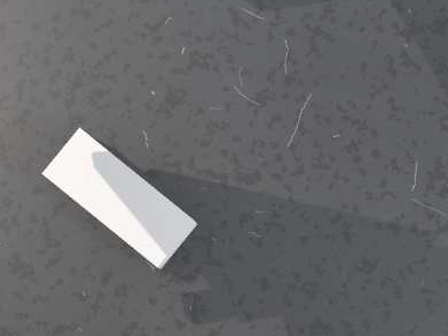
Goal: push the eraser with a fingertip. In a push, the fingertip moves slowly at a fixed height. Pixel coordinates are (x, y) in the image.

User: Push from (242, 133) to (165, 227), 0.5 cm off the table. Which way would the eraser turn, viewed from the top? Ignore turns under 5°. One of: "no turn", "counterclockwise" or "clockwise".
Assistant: clockwise
